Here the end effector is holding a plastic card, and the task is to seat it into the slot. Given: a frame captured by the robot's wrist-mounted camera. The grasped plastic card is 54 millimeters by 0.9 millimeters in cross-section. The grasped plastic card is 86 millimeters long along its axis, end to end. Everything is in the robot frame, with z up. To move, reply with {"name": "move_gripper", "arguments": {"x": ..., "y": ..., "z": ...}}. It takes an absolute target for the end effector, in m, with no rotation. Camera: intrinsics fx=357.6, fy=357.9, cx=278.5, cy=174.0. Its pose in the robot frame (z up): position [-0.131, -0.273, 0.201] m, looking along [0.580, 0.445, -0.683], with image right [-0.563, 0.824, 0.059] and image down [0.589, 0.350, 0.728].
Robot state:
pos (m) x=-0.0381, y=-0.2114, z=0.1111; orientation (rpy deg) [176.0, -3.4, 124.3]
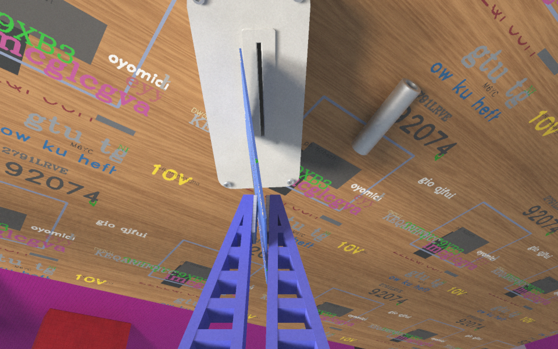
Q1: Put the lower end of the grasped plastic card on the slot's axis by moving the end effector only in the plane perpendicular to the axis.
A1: {"name": "move_gripper", "arguments": {"x": -0.0414, "y": -0.2034, "z": 0.1111}}
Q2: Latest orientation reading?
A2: [176.0, -3.4, 124.3]
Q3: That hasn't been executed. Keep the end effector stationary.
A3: {"name": "move_gripper", "arguments": {"x": -0.0381, "y": -0.2114, "z": 0.1111}}
